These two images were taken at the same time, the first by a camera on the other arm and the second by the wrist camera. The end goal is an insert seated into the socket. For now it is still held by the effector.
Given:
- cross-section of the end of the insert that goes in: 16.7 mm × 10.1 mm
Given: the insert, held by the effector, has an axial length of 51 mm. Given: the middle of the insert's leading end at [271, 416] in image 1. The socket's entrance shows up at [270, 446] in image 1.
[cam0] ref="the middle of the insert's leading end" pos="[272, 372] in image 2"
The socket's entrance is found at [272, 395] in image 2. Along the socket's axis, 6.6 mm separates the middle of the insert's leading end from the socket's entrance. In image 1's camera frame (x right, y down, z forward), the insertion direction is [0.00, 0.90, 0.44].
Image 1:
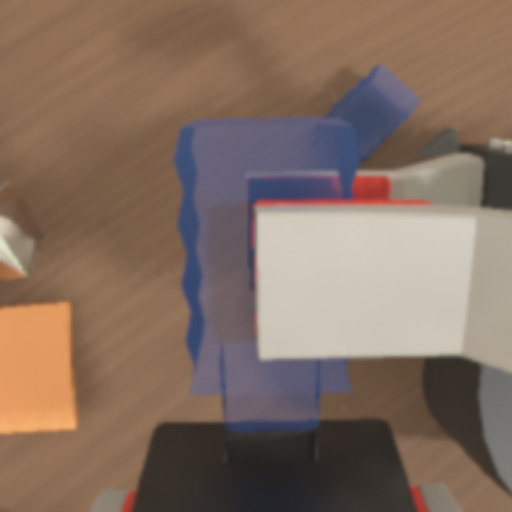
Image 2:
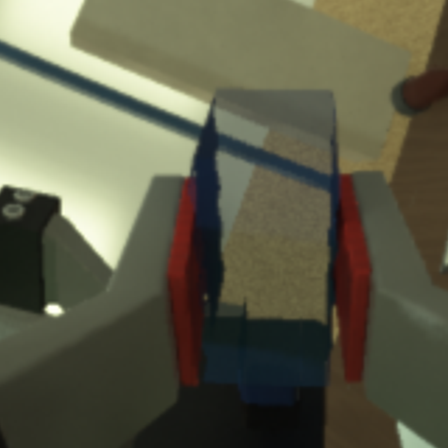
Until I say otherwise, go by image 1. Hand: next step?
It's lined up and straight, so slide it straight in.

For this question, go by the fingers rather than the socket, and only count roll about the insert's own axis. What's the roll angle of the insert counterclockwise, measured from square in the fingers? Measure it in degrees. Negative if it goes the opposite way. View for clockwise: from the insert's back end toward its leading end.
-4.4

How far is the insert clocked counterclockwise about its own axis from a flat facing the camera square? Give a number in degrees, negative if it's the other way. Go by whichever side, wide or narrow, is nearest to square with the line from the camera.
-0.1
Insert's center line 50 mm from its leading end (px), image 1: [266, 127]
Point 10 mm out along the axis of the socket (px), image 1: [269, 399]
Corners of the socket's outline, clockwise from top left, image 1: [226, 432], [315, 430], [319, 462], [222, 464]
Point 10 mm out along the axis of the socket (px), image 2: [272, 359]
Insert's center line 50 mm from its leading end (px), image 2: [269, 126]
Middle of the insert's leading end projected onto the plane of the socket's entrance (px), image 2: [272, 396]
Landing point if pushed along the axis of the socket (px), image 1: [271, 446]
